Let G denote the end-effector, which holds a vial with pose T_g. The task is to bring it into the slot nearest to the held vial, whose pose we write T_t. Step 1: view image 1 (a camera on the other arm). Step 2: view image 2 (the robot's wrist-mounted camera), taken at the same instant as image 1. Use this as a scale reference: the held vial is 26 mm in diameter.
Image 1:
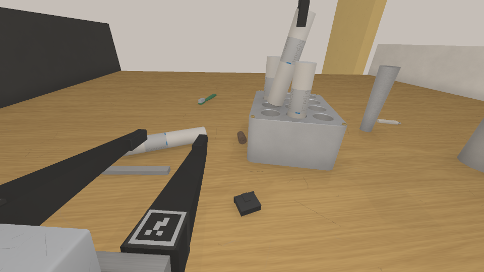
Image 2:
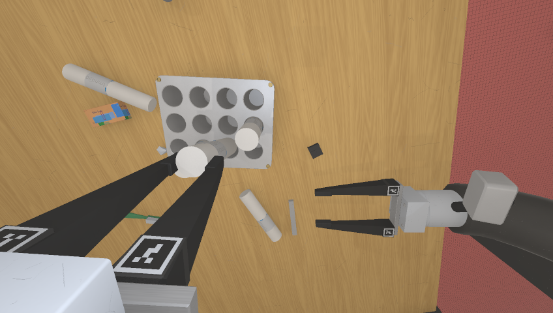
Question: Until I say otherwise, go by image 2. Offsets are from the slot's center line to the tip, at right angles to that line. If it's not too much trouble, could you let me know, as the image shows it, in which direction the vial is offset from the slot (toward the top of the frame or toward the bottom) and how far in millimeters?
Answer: Toward the top of the frame, 6.4 mm
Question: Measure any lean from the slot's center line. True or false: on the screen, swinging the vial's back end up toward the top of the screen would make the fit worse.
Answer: True
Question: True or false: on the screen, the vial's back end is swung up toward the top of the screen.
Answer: True
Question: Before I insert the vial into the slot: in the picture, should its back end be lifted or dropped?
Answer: Dropped
